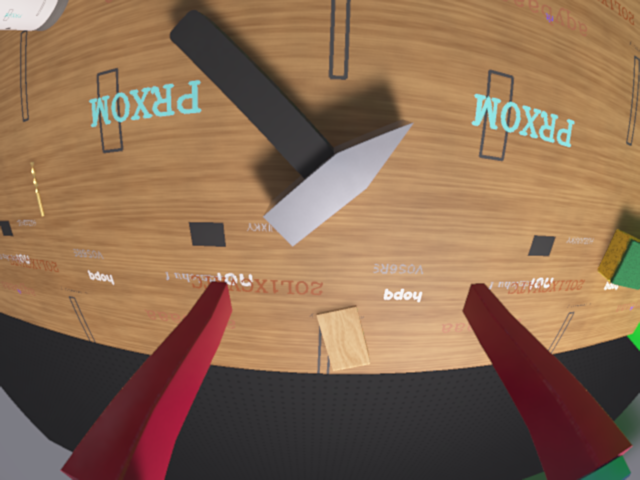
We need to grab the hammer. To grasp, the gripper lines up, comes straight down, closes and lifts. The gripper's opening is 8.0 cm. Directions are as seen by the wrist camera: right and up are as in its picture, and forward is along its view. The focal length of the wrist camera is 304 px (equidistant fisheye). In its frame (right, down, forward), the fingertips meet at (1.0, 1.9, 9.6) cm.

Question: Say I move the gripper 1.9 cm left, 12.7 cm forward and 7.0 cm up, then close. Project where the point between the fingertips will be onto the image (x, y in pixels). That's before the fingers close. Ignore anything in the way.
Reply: (308, 172)

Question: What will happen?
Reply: A finger hits the hammer on the way in.
